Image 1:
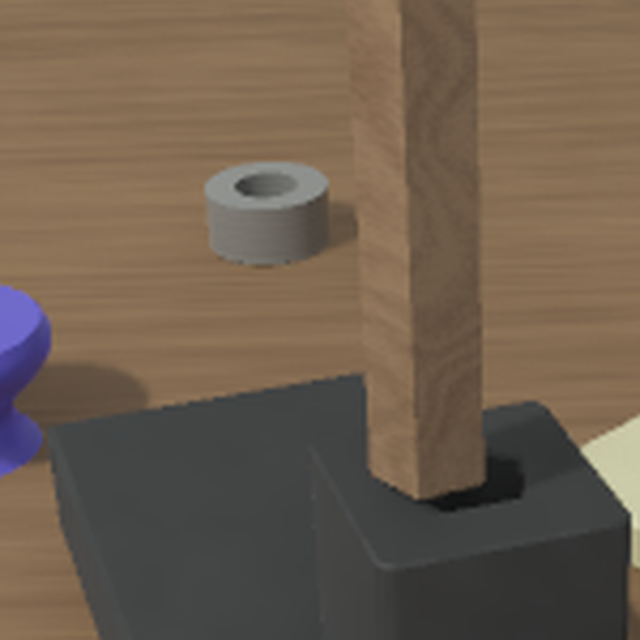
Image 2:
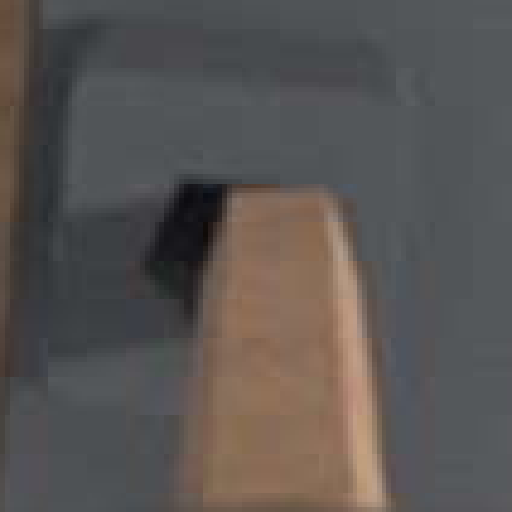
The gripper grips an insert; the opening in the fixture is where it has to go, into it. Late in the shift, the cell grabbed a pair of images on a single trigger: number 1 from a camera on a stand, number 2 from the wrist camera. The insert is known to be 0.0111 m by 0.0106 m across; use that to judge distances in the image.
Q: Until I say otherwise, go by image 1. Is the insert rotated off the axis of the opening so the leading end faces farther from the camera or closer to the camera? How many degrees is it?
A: 0°

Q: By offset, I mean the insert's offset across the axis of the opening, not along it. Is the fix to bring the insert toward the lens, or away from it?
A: Away from the lens, 2 mm.

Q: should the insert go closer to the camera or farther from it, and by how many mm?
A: farther from the camera, 2 mm

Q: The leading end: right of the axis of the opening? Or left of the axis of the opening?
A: left

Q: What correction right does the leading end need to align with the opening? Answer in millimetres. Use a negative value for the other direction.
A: 3

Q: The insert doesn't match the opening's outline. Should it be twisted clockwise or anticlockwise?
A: clockwise

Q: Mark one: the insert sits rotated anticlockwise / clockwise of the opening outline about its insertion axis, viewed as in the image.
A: anticlockwise
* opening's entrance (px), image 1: (465, 477)
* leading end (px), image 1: (430, 475)
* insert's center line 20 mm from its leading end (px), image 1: (424, 284)
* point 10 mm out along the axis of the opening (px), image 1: (463, 386)
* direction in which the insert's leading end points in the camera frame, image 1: [0.02, 0.82, 0.57]
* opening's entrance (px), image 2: (226, 255)
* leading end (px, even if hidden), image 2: (280, 251)
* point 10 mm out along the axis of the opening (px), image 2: (222, 291)
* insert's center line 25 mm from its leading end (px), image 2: (280, 350)
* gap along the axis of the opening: 2 mm
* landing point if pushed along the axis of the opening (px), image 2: (280, 246)
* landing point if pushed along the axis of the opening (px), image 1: (431, 490)

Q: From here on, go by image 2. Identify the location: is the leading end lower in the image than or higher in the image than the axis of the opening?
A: higher

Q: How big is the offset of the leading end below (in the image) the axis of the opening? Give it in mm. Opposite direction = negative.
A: -1
